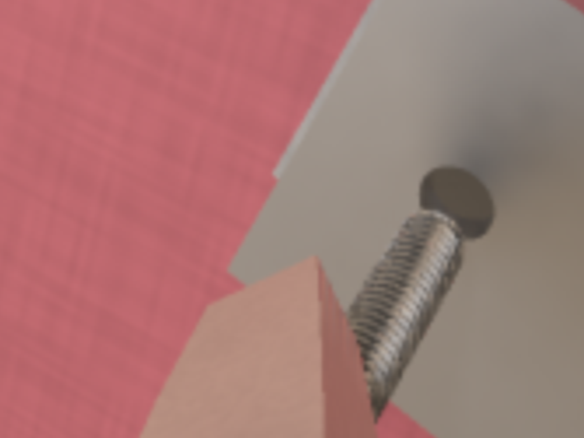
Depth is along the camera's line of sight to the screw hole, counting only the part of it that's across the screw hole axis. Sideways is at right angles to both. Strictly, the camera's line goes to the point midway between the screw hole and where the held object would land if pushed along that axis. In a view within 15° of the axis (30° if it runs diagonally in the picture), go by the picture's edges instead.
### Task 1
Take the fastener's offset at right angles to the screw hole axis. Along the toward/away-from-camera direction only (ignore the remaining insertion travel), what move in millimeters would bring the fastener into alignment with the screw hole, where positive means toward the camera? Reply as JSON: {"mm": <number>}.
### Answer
{"mm": 0.8}
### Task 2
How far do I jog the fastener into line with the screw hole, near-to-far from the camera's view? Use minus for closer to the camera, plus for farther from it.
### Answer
-0.8 mm
